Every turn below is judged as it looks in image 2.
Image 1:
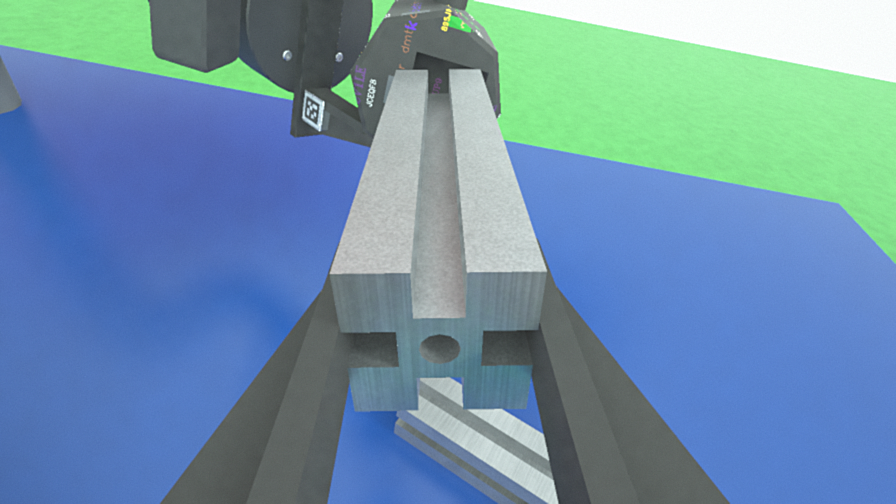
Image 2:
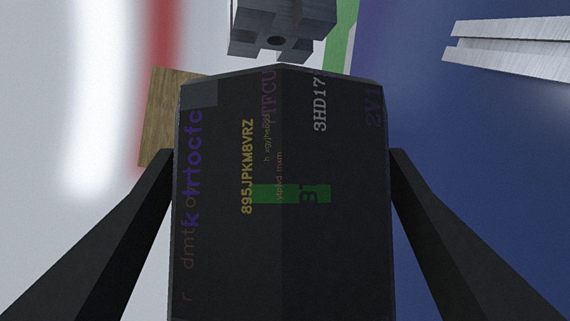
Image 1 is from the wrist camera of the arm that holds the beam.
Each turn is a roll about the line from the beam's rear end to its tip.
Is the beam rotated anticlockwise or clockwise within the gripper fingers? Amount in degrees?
0.0 deg
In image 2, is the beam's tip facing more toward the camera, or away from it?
Toward
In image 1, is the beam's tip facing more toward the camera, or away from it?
Away
